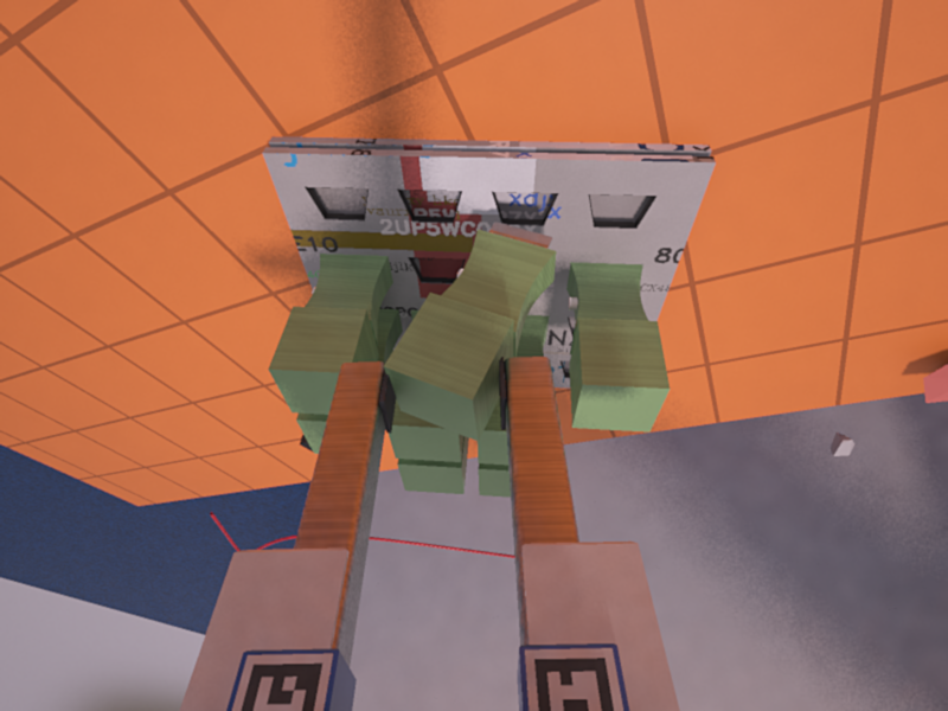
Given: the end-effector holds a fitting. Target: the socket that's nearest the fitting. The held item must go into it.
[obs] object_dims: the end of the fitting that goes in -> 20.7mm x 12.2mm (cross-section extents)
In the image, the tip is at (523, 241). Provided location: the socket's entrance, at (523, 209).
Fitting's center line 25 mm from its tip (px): (494, 294)
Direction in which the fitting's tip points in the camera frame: [0.42, -0.78, 0.47]
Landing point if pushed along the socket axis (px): (524, 217)
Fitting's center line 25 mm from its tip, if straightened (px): (522, 293)

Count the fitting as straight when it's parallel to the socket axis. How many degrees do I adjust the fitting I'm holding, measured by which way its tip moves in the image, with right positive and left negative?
-21°

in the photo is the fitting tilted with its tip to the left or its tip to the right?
right

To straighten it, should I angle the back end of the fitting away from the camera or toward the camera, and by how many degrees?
Toward the camera, 5 degrees

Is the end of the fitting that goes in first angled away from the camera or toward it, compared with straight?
toward

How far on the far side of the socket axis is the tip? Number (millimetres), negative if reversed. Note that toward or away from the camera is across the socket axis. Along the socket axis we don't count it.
3.6

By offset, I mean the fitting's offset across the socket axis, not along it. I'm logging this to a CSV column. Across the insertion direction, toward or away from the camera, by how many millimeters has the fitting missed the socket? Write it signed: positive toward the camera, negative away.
-3.6

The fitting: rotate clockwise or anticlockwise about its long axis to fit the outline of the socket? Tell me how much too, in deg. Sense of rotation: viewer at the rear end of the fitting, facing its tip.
Clockwise, 1 deg
